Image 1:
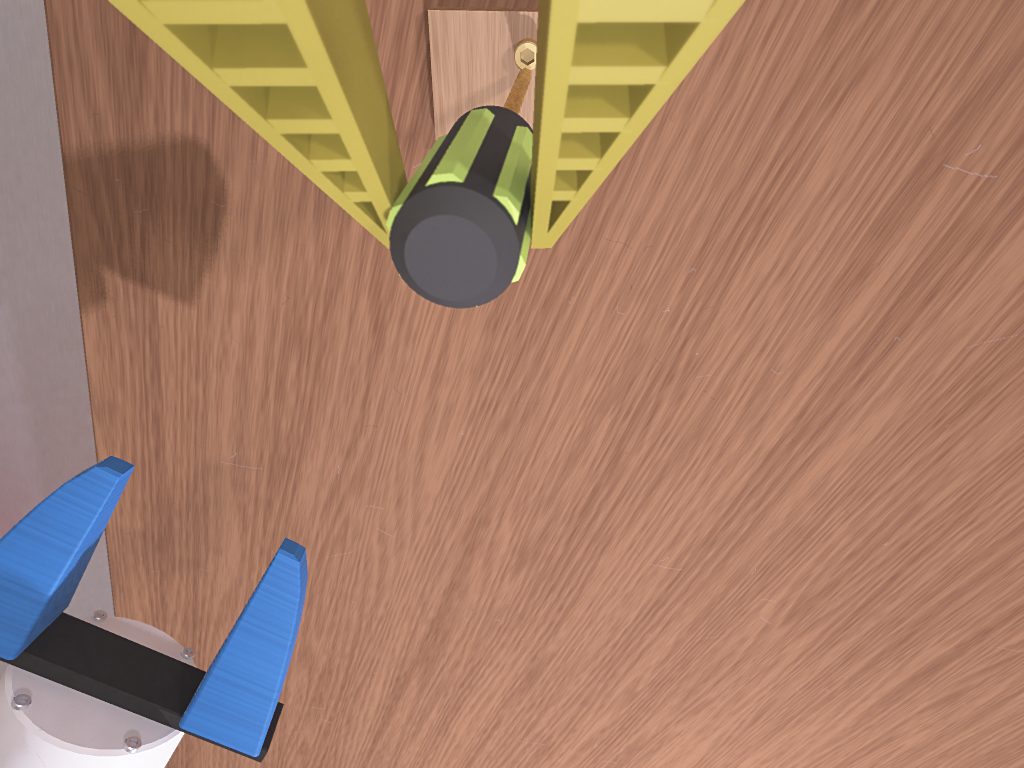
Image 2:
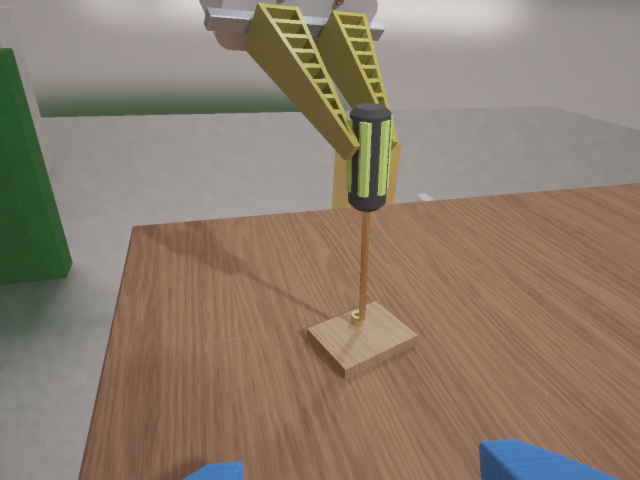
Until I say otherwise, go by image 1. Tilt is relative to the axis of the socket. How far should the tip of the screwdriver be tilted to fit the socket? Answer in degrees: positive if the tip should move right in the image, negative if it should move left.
-4°
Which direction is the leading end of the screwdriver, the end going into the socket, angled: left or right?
right
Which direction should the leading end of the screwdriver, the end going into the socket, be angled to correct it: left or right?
left
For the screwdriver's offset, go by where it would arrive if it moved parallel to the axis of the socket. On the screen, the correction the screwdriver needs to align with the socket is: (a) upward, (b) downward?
(a) upward
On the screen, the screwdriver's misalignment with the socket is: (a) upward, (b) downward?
(b) downward
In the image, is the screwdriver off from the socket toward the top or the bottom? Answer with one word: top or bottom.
bottom
